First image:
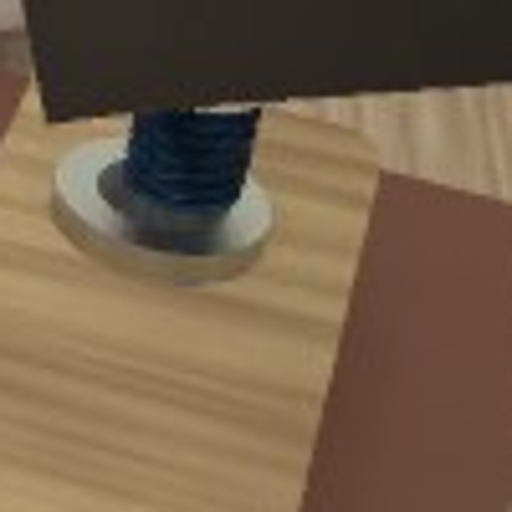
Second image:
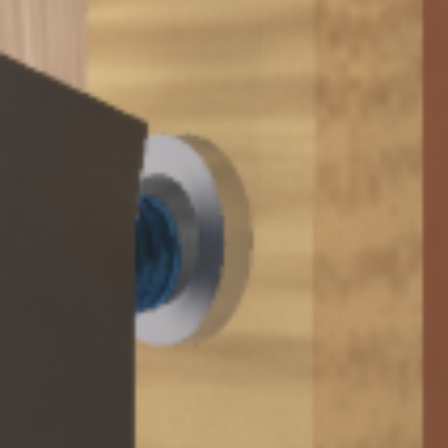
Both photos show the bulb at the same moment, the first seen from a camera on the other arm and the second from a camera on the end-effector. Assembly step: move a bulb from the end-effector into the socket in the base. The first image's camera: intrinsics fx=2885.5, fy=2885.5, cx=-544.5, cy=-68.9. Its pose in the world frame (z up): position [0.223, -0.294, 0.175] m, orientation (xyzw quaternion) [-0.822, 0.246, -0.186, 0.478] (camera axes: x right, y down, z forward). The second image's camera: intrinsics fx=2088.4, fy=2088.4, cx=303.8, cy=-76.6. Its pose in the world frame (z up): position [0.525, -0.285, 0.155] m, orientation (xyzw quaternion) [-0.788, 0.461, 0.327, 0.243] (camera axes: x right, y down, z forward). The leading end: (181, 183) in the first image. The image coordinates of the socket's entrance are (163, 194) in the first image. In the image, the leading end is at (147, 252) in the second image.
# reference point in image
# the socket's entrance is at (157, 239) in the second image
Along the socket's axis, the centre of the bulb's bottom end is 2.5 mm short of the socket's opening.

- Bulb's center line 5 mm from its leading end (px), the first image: (191, 140)
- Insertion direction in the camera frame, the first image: [-0.07, 0.88, 0.47]
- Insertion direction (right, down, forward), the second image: [0.74, 0.08, 0.67]
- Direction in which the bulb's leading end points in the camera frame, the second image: [0.74, 0.08, 0.67]
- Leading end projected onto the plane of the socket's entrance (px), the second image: (167, 252)
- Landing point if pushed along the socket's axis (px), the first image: (176, 204)
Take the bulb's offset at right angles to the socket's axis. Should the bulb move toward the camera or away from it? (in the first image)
away
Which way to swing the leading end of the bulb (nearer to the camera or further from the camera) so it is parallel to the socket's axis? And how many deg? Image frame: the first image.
0.2 degrees nearer
